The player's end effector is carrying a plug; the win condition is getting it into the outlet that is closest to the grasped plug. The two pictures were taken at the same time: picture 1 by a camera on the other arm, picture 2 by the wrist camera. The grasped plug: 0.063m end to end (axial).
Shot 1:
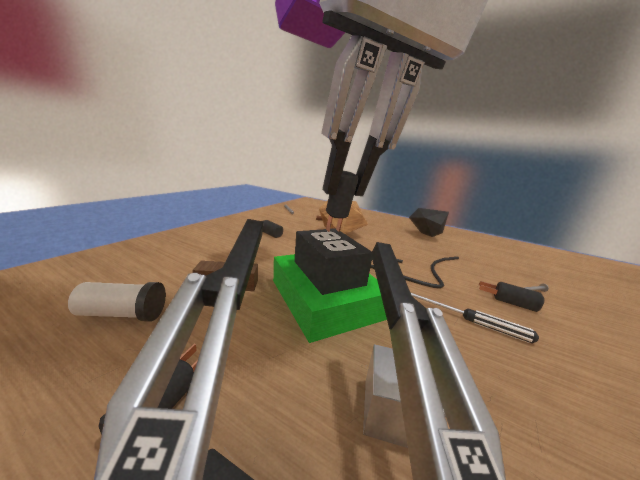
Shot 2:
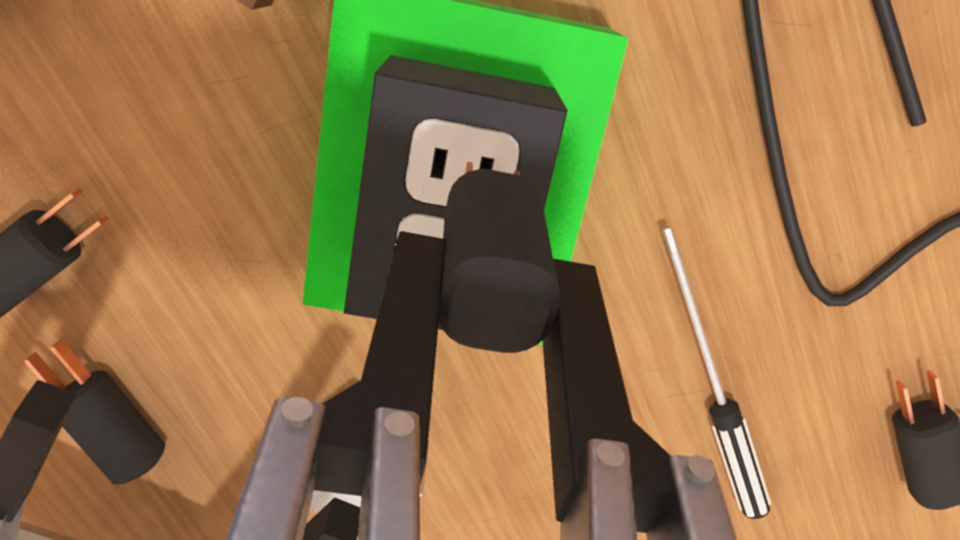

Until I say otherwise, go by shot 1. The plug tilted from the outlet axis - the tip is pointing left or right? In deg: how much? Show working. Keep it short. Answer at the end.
Tip at (332, 230)
50 mm back along its center line: (343, 186)
If it were straight, that would be at (338, 184)
The difference has a component of 5.4 px right
At about 1.0 px/mm, that's 5.4 / 1.0 = 5.4 mm
Its back end leans asin(5.4 / 50) = 6° that way, so its tip points left
So: 6 degrees left
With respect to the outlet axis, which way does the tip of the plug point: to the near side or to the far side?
far side
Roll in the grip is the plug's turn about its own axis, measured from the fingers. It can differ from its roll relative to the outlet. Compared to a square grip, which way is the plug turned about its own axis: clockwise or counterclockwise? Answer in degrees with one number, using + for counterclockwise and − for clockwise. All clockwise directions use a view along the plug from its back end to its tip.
0
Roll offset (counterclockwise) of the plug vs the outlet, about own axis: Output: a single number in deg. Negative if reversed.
-1
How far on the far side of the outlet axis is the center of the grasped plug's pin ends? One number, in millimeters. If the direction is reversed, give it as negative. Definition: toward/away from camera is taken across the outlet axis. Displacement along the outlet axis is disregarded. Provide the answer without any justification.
4.4
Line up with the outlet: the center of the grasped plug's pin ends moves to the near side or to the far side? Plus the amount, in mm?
4.4 mm to the near side
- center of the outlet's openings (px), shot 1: (326, 235)
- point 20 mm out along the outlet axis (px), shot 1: (328, 217)
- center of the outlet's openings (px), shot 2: (462, 168)
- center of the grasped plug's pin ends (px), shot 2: (490, 176)
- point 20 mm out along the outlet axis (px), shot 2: (460, 189)
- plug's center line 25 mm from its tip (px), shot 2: (493, 220)
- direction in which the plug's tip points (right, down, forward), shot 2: [-0.03, -0.53, 0.85]
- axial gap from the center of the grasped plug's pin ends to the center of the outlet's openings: 5.0 mm
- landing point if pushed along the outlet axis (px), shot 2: (490, 171)
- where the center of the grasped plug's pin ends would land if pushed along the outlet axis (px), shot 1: (332, 234)
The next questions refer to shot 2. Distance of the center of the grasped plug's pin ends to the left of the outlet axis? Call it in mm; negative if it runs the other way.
-7.8
